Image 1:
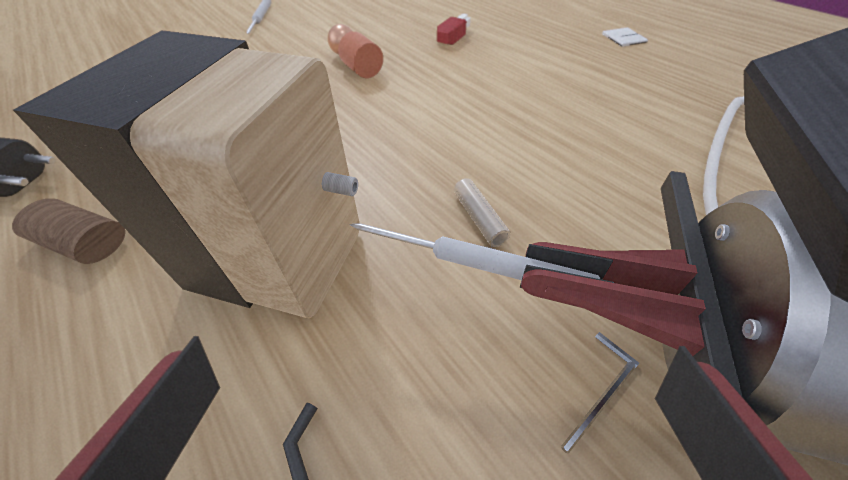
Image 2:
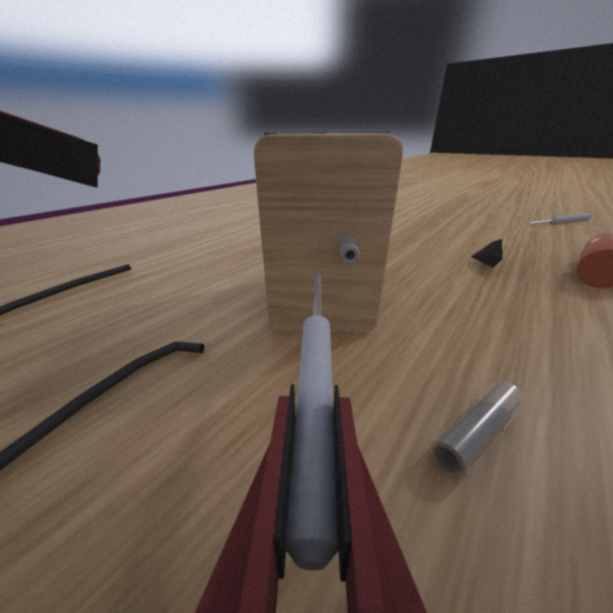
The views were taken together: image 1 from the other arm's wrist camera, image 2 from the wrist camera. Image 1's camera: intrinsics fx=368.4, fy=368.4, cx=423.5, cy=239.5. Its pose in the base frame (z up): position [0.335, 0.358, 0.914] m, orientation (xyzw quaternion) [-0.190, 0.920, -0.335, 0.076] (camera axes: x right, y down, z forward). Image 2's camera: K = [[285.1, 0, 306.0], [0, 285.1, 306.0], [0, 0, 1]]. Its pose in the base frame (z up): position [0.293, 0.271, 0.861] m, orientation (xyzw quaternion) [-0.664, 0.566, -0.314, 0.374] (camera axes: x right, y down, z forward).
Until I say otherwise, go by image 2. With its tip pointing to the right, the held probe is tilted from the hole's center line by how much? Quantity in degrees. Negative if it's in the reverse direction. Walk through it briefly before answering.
Tip at [317, 273]
50 mm back along its center line: [315, 360]
If it were straight, that would be at [317, 354]
The difference has a component of 2.7 px to the left
At about 3.78 px/mm, that's 2.7 / 3.78 = 0.7 mm
Its rear end leans asin(0.7 / 50) = 1° that way, so its tip points to the right
So: 1
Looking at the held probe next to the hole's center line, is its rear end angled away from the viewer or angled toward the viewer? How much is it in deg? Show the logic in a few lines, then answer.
Tip at [317, 273]
50 mm back along its center line: [315, 360]
If it were straight, that would be at [317, 354]
The difference has a component of 6.3 px away from the viewer
At about 2.91 px/mm, that's 6.3 / 2.91 = 2.2 mm
Its rear end leans asin(2.2 / 50) = 3° that way, so its tip points toward the viewer
So: Away, 3°
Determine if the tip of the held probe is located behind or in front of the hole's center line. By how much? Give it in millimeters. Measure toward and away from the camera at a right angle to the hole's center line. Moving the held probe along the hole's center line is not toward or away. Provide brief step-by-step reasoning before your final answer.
Image 2: tip at [317, 273], hole at [350, 255]
Image 1: tip at [349, 224], hole at [354, 187]
Let g be the gap along the axis, d the offset away from image 2's camera, and s the offset to the right in image 2
s ≈ -13.7 mm
In image 2 it looks 3.5 mm out along the axis: 0.38 g + 0.92 d + 0.14 s = 3.5
In image 1 it looks 0.5 mm out along the axis: 0.92 g + 0.31 d + 0.23 s = 0.5
Solving: g = 2.3 mm, d = 4.9 mm
So: Behind, 4.9 mm
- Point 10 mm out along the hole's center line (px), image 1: [379, 191]
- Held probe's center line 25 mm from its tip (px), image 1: [412, 240]
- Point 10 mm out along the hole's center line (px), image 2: [352, 265]
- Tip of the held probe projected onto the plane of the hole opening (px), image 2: [318, 270]
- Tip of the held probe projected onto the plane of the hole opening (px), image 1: [344, 223]
